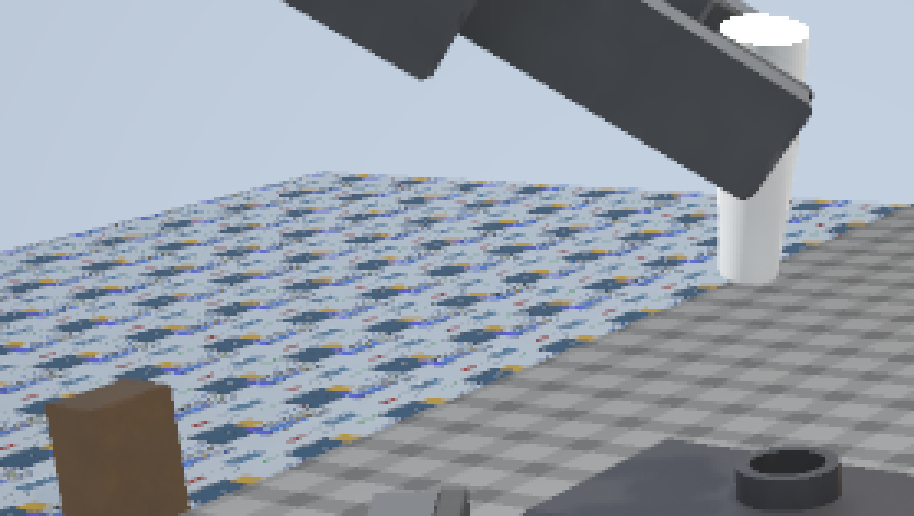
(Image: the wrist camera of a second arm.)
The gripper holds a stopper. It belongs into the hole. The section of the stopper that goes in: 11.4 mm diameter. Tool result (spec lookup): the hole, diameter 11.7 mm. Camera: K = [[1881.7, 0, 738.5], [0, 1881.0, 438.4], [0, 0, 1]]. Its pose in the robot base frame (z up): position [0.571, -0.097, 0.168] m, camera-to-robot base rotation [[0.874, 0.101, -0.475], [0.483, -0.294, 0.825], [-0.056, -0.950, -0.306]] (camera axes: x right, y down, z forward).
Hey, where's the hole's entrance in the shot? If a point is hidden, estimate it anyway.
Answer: (787, 462)

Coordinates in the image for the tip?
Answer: (748, 271)

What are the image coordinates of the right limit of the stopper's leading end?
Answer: (777, 272)

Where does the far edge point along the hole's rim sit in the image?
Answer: (786, 450)

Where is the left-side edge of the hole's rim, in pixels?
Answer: (748, 464)

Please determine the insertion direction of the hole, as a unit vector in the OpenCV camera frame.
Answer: [0.06, 0.95, 0.31]

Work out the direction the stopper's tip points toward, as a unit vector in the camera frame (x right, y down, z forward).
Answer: [-0.06, 0.85, 0.52]

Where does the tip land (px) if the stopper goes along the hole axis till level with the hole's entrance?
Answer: (759, 461)

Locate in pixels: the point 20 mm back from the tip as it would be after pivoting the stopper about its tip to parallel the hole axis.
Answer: (740, 133)

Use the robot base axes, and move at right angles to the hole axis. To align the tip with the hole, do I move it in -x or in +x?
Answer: +x

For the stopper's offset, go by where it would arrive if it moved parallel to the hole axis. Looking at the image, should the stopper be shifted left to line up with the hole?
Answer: No

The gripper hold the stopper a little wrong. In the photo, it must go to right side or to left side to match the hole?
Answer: Right side

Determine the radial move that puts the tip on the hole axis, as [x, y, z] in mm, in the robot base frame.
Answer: [4.2, 1.2, 0.0]

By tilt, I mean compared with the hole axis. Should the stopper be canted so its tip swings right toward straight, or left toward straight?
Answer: Right

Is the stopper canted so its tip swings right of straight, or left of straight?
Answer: Left

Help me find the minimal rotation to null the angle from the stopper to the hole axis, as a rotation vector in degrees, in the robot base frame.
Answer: [-9, -12, 0]

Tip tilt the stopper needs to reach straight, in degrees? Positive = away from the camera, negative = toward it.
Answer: -13.7°

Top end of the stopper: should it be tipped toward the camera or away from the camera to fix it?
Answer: away

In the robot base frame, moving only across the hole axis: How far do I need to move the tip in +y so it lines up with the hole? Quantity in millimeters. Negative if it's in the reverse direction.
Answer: 1.2

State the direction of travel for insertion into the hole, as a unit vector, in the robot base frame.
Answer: [0.00, 0.00, -1.00]
